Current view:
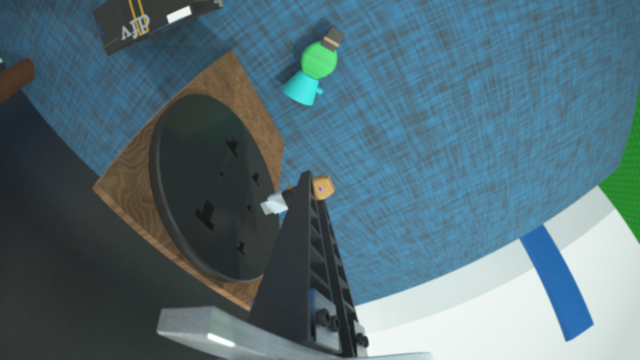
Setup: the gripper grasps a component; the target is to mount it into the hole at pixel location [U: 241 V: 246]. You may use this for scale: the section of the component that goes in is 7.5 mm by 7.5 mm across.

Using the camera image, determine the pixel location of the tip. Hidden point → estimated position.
(264, 207)
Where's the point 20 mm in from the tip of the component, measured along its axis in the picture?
(293, 197)
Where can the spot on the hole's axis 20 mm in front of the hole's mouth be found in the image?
(272, 238)
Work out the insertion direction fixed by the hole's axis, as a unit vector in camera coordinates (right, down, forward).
[-0.93, 0.31, 0.21]
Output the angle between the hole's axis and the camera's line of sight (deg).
56
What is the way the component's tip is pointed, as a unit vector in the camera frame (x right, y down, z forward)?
[-0.91, 0.33, 0.24]
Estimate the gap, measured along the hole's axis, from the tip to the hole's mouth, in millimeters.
11.8
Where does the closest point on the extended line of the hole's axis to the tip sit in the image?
(259, 241)
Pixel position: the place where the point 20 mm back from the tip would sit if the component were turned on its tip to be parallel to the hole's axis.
(293, 197)
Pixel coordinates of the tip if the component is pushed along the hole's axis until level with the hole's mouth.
(249, 212)
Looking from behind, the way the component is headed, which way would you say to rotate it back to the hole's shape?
Counterclockwise.
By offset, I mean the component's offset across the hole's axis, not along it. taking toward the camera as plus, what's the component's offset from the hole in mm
-19.2 mm
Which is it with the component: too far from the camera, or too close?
Too far from the camera, 19.2 mm.
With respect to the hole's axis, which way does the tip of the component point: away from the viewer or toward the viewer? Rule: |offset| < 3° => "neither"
neither
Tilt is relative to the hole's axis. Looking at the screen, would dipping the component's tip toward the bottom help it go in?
No
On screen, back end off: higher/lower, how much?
Higher, 2°
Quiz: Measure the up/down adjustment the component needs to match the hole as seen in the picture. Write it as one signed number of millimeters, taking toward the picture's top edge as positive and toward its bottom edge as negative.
-18.4 mm
